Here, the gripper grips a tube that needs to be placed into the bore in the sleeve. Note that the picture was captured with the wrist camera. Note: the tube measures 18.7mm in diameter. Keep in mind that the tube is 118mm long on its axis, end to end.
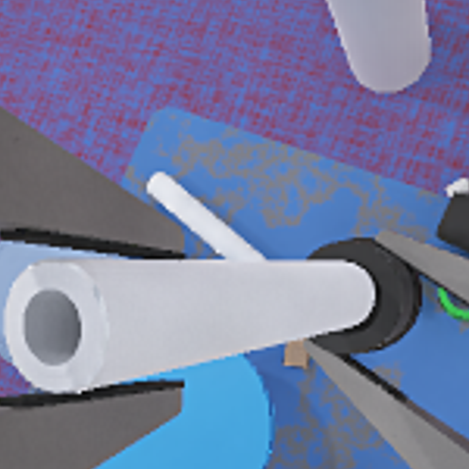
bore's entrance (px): (344, 298)
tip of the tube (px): (342, 294)
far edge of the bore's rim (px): (309, 304)
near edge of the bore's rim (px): (381, 292)
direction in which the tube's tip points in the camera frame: [0.49, -0.07, 0.87]
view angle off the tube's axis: 19 degrees
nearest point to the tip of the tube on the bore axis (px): (333, 300)
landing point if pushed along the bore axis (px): (352, 293)
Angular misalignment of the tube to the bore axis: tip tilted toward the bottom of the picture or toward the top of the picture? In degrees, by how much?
1 degree down
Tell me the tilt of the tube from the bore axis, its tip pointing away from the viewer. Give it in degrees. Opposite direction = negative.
-3
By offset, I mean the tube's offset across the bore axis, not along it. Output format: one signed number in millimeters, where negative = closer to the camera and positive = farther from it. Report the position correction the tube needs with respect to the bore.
3
